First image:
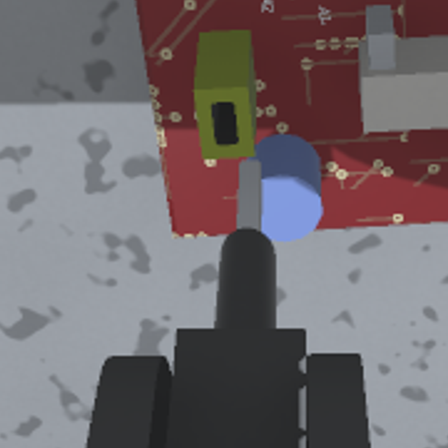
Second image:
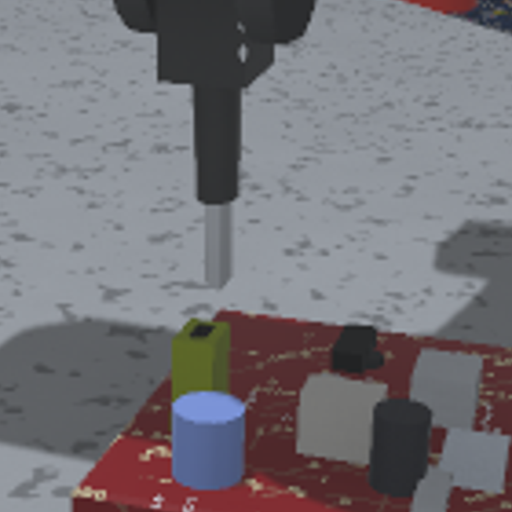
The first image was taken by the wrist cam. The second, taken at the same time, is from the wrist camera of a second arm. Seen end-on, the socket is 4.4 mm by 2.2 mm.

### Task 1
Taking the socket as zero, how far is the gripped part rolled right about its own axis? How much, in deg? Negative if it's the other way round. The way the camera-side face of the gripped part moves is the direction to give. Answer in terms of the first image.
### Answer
3.4

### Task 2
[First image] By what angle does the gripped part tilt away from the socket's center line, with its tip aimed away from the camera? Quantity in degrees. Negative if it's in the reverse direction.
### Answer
-5.5

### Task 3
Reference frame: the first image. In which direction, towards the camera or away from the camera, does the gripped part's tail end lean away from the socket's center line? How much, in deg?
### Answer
5.5° away

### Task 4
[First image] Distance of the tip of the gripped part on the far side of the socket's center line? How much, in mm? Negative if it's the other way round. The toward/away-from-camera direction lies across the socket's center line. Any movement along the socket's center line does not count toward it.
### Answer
1

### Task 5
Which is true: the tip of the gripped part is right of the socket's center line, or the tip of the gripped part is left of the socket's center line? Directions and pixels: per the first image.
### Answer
Right

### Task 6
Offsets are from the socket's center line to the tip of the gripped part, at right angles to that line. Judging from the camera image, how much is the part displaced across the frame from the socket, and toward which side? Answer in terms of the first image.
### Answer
3 mm toward the right
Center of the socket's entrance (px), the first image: [224, 123]
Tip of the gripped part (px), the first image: [251, 179]
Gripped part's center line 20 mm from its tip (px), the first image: [245, 333]
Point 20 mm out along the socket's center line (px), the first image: [216, 246]
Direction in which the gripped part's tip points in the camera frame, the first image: [-0.01, -0.75, 0.66]
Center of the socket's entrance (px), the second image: [201, 331]
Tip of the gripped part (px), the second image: [219, 282]
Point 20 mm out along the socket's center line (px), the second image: [206, 167]
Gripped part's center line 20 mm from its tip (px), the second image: [217, 115]
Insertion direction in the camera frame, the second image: [-0.03, 0.94, 0.33]
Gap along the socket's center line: 7 mm
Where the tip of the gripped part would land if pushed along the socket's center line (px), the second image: [217, 339]
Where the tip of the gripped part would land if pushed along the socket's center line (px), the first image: [252, 138]

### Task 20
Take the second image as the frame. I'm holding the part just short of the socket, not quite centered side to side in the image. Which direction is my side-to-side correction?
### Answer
Leftward.

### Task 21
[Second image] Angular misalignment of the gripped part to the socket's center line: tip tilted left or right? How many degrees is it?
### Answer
2.2° right
